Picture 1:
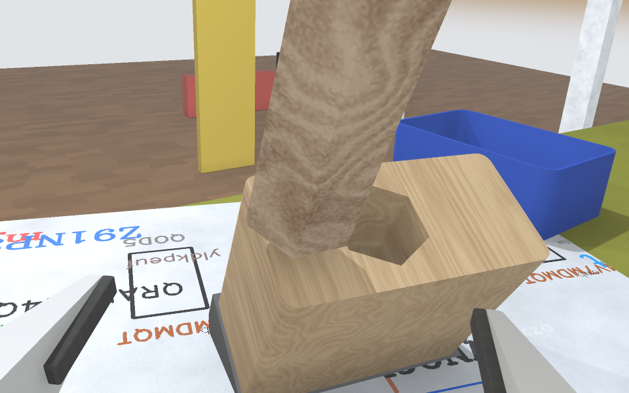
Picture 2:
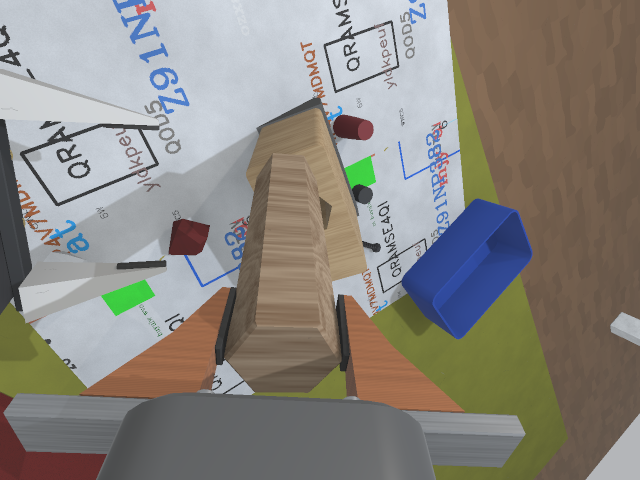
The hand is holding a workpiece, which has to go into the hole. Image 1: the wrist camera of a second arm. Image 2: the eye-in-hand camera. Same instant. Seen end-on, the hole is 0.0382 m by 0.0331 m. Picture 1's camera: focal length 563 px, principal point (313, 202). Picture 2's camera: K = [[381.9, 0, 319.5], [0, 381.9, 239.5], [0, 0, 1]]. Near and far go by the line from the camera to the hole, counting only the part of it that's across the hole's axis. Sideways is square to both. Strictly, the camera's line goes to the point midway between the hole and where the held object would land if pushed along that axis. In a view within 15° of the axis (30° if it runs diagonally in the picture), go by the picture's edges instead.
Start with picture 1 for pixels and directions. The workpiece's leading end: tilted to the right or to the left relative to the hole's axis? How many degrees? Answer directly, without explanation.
right, 2°

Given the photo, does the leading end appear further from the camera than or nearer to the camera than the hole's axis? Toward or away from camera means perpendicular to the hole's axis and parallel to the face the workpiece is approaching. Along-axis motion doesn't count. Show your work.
Picture 1: leading end at (299, 215), hole at (380, 221)
Picture 2: leading end at (287, 178), hole at (306, 214)
Let g be the gap along the axis, d the offset away from picture 1's camera, and s the offset to the right in picture 1
s ≈ -26.4 mm
In picture 1 it looks -10.8 mm out along the axis: 0.67 g + 0.74 d + 0.07 s = -10.8
In picture 2 it looks -12.8 mm across the axis (right is positive): 0.95 d - 0.31 s = -12.8
Solving: g = 11.0 mm, d = -22.1 mm
=> nearer

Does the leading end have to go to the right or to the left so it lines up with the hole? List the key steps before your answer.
Leading end at (299, 215), hole at (380, 221)
Gap along the axis ≈ 11.0 mm
Pushed straight in, it lands at (292, 234)
Its miss has a component of 74.8 px to the left
Scale that way ≈ 2.83 px/mm
Offset = 74.8 / 2.83 = 26.4 mm
=> right
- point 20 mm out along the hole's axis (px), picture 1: (399, 187)
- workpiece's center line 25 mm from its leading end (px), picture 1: (315, 161)
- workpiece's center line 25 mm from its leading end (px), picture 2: (286, 195)
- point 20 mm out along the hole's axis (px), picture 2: (306, 229)
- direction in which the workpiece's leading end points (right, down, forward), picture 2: [-0.07, -0.53, 0.84]
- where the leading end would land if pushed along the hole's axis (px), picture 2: (287, 171)

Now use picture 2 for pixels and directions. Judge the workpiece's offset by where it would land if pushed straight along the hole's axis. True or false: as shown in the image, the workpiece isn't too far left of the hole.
False

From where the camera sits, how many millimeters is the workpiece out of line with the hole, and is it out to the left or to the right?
14.5 mm, to the left

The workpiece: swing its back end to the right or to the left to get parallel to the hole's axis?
left
